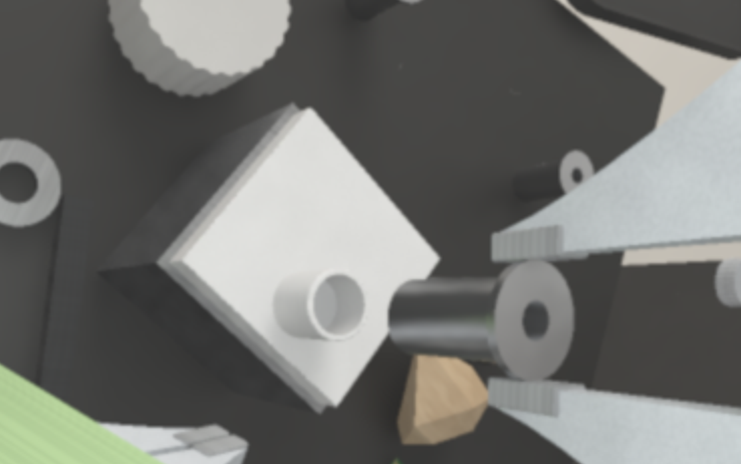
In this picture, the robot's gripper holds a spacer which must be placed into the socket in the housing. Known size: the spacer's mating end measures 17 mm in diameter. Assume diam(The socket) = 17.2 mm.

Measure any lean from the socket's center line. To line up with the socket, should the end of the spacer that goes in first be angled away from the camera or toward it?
away
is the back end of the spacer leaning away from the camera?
yes
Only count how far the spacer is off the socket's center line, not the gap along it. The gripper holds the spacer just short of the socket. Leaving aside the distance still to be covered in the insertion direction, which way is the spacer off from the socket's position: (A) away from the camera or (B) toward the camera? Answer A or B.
B
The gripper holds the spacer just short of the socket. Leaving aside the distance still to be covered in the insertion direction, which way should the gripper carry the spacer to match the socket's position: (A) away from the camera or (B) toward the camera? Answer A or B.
A
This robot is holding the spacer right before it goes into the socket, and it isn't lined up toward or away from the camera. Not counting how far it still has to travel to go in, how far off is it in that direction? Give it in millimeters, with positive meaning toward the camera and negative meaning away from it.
+8 mm
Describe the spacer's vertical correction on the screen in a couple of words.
Move it up
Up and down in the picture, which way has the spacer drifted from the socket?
Down
